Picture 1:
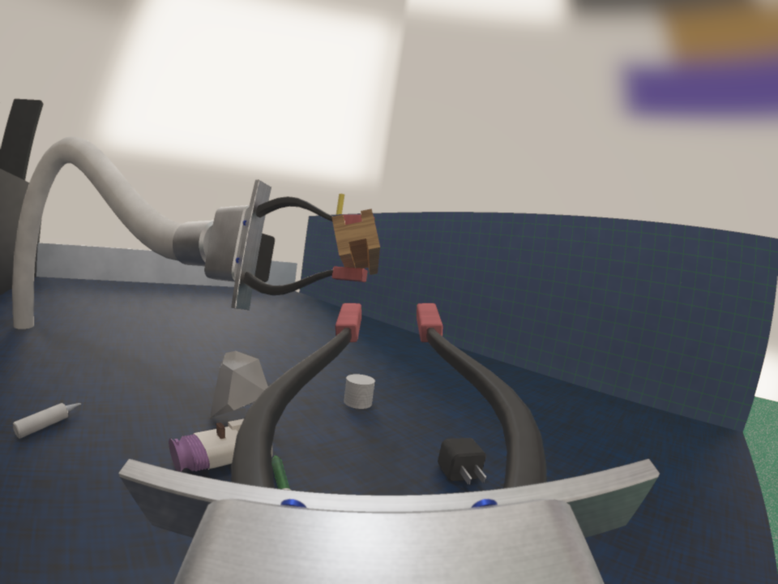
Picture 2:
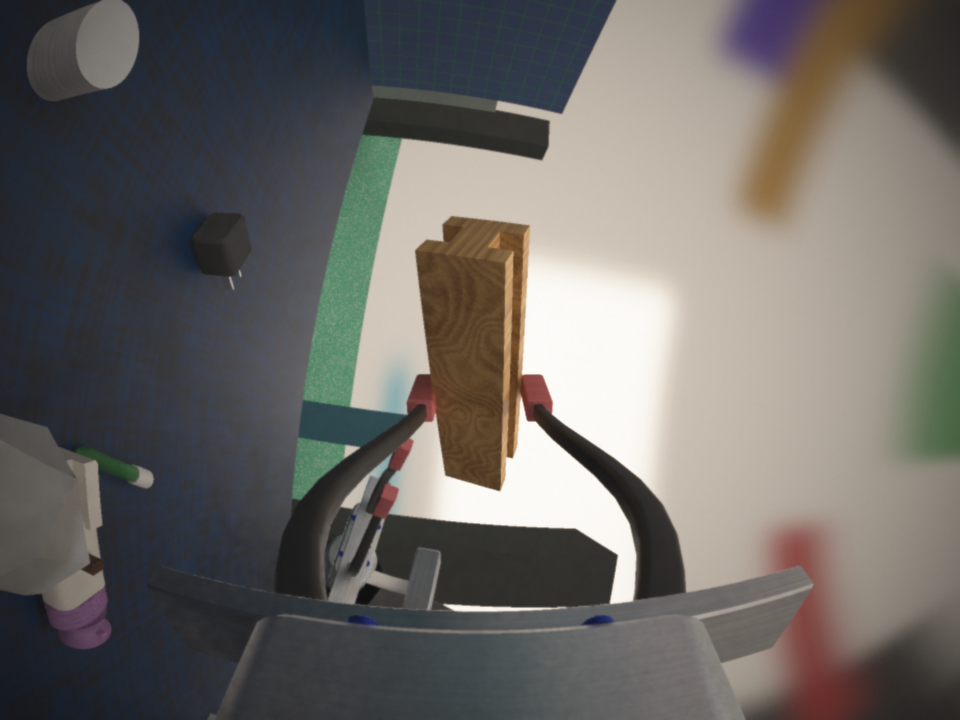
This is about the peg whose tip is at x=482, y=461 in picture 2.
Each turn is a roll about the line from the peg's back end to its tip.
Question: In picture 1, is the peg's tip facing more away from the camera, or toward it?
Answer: toward

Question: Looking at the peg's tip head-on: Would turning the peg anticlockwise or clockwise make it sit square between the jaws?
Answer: clockwise
